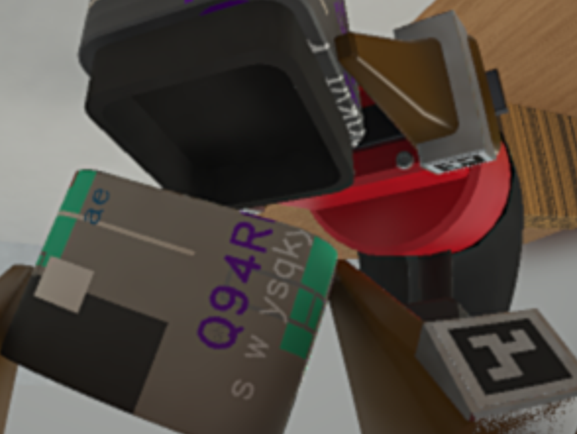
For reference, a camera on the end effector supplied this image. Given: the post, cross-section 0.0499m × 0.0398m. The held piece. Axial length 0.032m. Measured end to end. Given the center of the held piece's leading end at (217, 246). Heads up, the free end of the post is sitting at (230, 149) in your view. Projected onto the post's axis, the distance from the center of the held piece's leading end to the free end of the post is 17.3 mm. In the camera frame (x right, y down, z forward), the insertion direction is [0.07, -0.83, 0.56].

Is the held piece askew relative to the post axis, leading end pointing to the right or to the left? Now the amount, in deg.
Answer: right, 17°

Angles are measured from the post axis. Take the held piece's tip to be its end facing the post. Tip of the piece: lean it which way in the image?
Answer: Left

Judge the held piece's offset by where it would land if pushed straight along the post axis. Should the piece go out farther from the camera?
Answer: No

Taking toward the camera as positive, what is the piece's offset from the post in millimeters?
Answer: -6.9 mm

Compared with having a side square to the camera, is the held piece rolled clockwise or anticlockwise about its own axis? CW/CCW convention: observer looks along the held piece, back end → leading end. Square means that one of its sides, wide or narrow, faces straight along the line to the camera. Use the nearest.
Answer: anticlockwise

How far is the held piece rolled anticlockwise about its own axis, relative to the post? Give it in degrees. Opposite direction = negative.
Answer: -17

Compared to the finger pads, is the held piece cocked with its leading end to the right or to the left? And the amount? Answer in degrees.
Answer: right, 21°

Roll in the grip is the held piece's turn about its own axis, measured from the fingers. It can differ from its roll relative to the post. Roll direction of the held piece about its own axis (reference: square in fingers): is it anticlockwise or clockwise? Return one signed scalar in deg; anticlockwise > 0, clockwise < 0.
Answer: 12

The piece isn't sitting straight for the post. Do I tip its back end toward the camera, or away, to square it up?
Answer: Toward

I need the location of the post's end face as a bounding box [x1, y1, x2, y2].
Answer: [70, 41, 360, 217]

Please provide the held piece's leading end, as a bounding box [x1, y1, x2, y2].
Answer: [60, 158, 341, 305]

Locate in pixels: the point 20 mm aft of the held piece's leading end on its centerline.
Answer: (180, 346)

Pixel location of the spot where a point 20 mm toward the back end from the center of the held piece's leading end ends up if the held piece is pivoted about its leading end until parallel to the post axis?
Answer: (212, 349)

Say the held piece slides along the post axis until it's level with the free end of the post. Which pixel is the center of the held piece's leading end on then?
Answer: (220, 167)
